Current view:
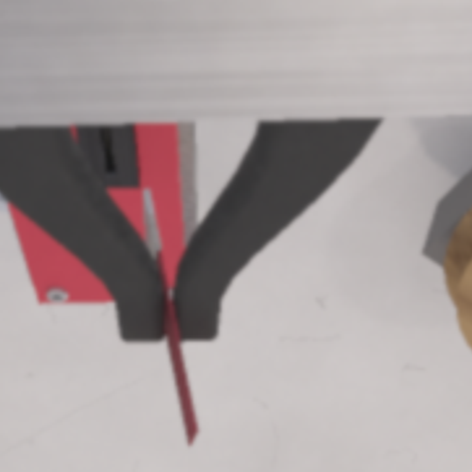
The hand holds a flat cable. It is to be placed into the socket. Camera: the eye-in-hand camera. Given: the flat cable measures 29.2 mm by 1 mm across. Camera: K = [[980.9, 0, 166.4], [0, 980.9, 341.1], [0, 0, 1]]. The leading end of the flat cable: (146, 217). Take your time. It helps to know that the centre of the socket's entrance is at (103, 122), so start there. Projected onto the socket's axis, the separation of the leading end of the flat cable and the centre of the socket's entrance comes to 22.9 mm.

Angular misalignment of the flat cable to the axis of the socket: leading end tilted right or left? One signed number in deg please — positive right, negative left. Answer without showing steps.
-13.1
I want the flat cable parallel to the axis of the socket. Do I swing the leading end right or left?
right
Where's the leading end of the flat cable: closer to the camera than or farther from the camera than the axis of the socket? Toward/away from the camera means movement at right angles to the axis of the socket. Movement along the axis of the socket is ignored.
closer
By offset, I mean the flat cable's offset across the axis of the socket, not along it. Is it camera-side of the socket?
Yes.
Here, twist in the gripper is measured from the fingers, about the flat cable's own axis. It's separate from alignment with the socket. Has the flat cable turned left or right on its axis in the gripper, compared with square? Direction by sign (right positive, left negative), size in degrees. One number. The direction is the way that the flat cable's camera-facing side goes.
1.4
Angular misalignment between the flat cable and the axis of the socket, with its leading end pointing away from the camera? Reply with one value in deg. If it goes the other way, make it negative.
-18.6
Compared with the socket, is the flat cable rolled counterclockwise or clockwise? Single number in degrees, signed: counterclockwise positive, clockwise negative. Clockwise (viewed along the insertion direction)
-1.9
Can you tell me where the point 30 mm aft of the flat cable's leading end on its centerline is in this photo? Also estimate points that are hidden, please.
(182, 388)
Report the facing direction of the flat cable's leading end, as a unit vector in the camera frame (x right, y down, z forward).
[-0.20, -0.96, 0.17]
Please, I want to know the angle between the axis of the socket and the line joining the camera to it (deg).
48.0 degrees
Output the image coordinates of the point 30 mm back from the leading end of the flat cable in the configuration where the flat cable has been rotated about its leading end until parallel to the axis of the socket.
(143, 373)
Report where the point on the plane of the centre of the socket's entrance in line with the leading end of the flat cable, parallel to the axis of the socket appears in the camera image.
(148, 116)
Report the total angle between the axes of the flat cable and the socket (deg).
22.6 degrees
